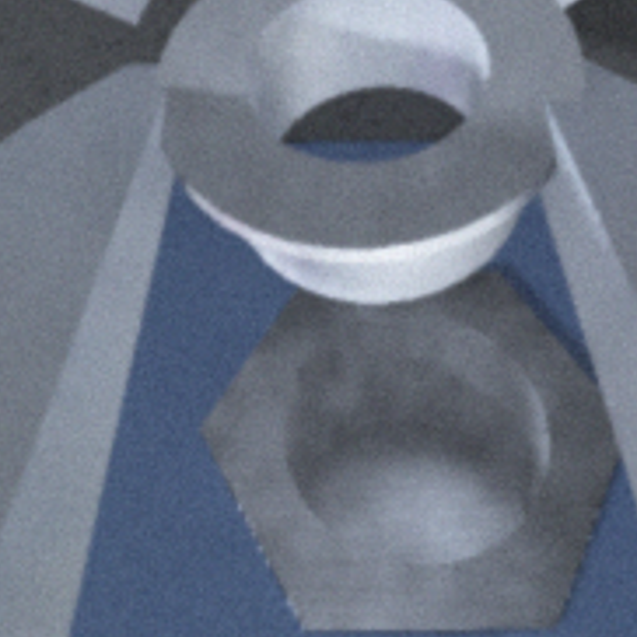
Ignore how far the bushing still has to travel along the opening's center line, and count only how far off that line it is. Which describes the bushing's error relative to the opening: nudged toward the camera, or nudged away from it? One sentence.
It's nudged away from the camera.

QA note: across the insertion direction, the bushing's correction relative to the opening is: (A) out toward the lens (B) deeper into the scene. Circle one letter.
A

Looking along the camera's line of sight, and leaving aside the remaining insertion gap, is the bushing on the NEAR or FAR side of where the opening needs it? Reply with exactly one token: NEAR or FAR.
FAR

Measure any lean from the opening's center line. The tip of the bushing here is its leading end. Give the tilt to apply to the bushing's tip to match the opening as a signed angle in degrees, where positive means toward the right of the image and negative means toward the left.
-5°

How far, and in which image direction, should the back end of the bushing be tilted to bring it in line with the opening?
5° to the right

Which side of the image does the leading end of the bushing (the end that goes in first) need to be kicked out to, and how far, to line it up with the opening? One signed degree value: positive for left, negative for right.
5°

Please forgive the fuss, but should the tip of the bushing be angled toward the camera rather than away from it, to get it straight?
Yes

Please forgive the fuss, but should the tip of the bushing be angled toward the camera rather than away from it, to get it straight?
Yes

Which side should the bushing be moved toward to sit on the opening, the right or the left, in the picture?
right
